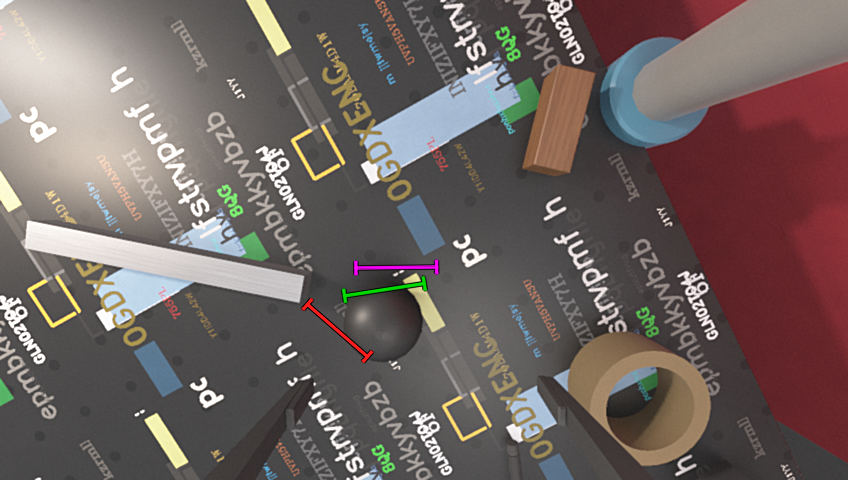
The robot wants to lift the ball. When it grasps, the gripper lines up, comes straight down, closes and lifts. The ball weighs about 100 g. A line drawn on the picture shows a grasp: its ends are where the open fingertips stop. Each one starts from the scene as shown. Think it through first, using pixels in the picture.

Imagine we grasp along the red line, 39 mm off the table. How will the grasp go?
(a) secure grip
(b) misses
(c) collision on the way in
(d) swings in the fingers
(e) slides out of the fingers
Open fingertips: (307, 304) and (367, 356)
Way in: a finger hits the ball at (368, 359).
Answer: c

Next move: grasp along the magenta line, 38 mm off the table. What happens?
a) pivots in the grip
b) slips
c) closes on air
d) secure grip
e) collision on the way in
Open fingertips: (355, 267) and (436, 267)
Way in: clear.
Between the pads: nothing. They close 11 mm to the side of it.
Answer: c
